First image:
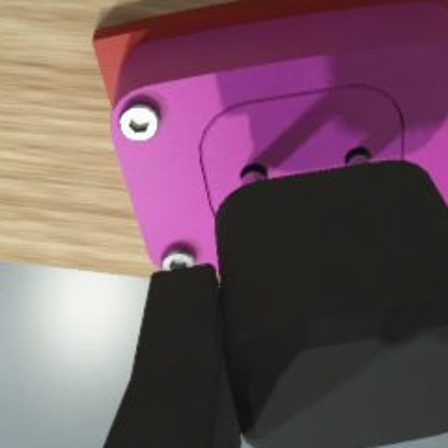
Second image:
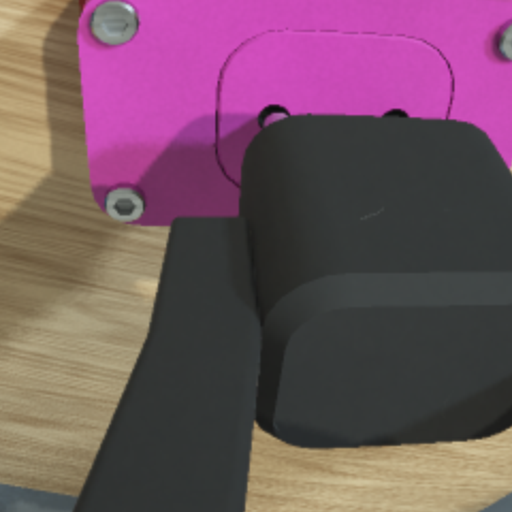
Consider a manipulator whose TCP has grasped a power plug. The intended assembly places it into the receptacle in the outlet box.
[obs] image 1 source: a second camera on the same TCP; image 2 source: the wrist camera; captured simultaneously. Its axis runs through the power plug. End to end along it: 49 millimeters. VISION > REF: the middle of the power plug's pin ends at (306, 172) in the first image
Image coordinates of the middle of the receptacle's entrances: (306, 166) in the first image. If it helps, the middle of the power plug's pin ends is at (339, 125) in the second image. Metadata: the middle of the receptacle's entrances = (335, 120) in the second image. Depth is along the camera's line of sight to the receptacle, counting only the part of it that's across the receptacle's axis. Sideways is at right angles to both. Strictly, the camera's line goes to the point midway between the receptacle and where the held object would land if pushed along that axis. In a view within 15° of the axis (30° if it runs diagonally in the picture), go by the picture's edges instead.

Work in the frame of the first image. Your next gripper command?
It's lined up and straight, so slide it straight in.
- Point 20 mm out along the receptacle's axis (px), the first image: (330, 236)
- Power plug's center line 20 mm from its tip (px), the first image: (329, 243)
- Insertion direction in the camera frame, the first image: [0.00, -0.67, 0.74]
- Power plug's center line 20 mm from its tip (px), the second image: (367, 205)
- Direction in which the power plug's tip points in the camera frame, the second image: [0.00, -0.67, 0.74]
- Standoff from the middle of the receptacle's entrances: 1.6 mm
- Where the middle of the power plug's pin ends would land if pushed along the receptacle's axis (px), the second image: (337, 120)
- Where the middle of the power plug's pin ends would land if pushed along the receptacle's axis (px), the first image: (304, 167)
